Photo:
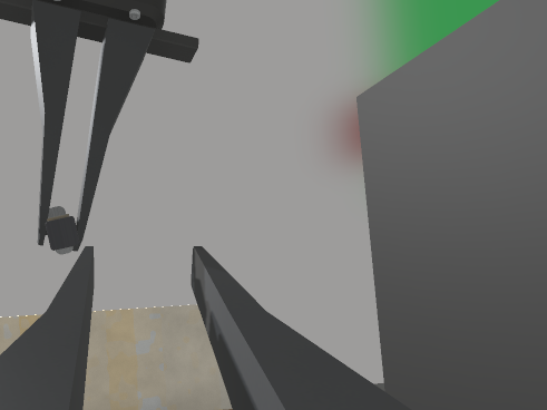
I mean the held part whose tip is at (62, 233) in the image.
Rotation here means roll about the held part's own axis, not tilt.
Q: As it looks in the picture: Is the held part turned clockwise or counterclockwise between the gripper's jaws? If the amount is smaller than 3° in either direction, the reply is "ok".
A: counterclockwise
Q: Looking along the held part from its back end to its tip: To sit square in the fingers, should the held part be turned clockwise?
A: no
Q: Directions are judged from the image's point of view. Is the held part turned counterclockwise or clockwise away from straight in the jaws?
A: counterclockwise
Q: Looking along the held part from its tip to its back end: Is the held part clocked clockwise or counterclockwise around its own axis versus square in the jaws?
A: counterclockwise
